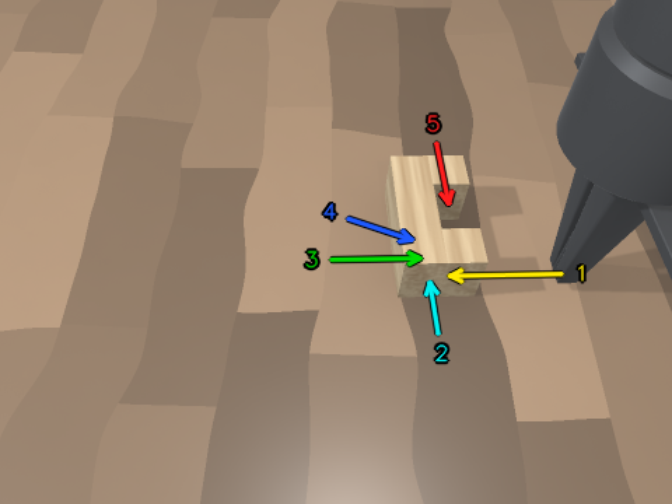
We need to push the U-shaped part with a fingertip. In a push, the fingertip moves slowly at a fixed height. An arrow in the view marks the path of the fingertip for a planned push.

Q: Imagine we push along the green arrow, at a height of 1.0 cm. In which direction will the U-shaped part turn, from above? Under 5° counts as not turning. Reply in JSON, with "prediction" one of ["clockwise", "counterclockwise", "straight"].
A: {"prediction": "counterclockwise"}
